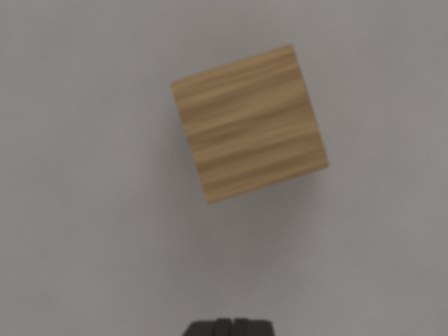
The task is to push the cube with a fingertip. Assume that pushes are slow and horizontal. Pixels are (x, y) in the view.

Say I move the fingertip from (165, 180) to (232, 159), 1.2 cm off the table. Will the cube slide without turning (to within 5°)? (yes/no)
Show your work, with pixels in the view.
In the view, it goes mostly right.
The center of mass is at (253, 118).
The push's line passes below the center of mass.
Pushing right, below the center of mass, turns it counterclockwise.
Answer: no
